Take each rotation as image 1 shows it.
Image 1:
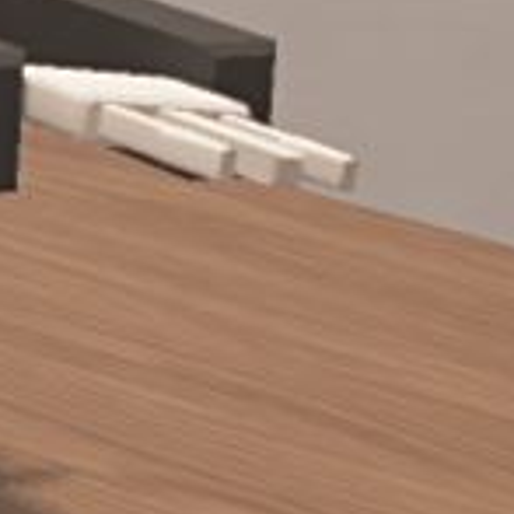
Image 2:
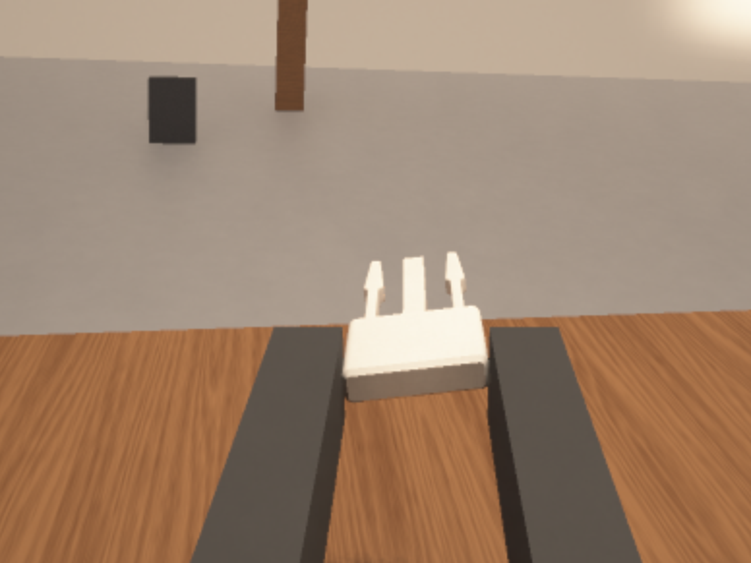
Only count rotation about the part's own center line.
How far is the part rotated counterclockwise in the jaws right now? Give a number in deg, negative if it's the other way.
-7
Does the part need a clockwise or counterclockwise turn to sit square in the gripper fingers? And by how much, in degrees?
counterclockwise, 7°
